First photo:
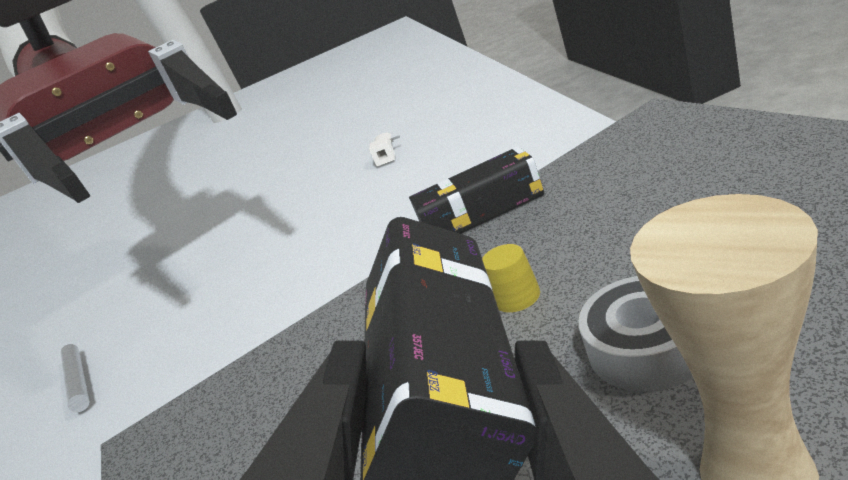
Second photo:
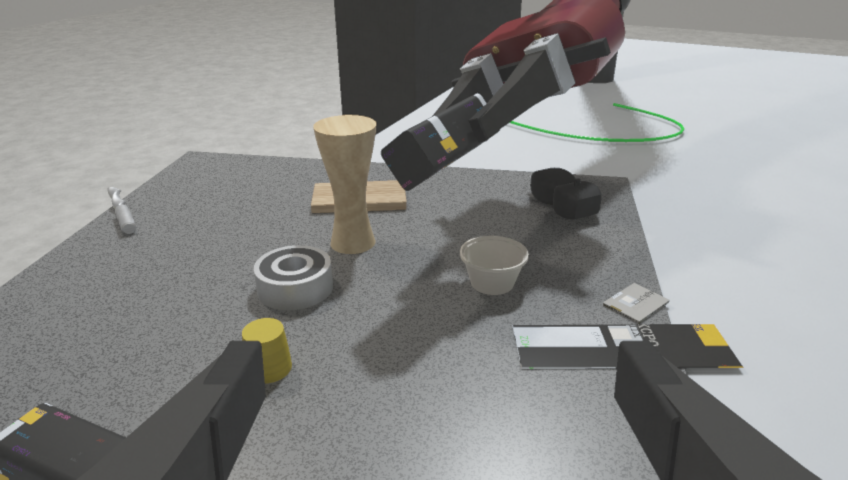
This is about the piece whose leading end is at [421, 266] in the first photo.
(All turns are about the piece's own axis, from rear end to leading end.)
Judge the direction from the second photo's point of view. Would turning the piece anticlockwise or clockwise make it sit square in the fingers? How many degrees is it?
19.9° clockwise
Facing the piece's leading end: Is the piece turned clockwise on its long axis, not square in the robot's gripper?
No
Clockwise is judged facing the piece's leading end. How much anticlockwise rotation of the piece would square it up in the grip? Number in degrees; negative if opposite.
-19.9
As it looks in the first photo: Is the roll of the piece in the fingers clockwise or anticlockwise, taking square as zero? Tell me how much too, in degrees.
19.9° clockwise
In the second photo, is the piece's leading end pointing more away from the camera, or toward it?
Toward
